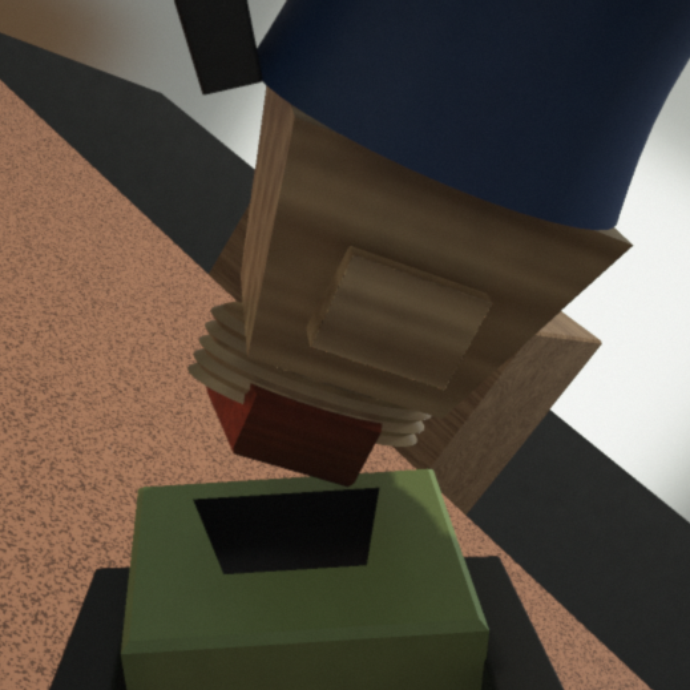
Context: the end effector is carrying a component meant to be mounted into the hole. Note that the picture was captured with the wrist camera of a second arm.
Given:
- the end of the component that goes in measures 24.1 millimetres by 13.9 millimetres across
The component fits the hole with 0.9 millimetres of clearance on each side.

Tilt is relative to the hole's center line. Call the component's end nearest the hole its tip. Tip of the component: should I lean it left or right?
Right.

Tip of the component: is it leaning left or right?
Left.

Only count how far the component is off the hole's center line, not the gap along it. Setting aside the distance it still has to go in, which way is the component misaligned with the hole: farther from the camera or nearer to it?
Farther

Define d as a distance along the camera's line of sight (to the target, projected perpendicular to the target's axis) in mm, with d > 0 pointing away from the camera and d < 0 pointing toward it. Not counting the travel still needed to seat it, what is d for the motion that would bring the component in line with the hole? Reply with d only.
-6.9

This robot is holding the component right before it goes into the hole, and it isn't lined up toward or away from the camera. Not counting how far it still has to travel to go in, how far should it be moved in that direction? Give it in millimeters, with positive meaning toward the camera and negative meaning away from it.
+6.9 mm

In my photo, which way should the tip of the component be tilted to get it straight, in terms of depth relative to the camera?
Away from the camera
